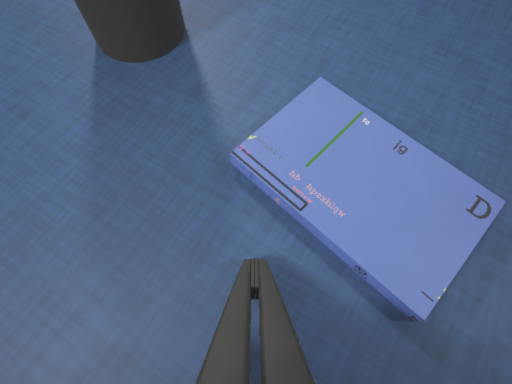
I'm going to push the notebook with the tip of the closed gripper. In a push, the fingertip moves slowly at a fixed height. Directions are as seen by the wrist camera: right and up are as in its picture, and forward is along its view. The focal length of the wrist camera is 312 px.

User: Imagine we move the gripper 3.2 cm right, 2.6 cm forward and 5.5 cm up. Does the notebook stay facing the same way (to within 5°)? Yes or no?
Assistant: No
